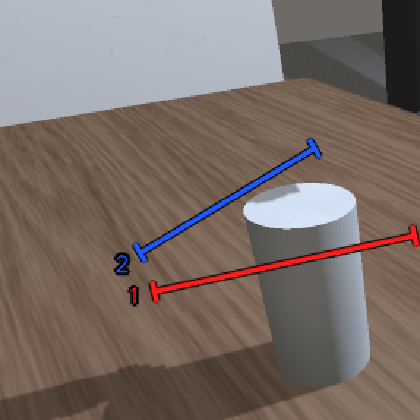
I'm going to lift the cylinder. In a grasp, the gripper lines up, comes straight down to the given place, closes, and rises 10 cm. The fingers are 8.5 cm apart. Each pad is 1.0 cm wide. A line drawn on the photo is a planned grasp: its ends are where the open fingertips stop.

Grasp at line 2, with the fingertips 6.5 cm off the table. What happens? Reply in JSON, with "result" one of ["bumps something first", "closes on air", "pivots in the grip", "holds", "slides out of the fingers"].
{"result": "closes on air"}
